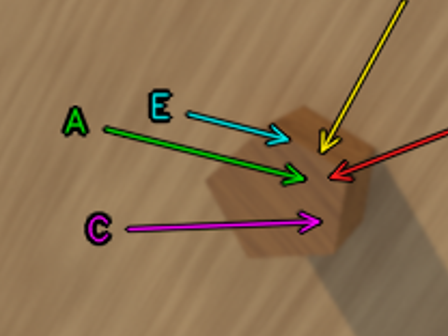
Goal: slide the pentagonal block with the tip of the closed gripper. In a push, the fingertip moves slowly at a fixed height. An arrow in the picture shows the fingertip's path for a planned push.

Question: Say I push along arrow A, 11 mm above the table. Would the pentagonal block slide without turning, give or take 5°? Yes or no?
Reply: Yes
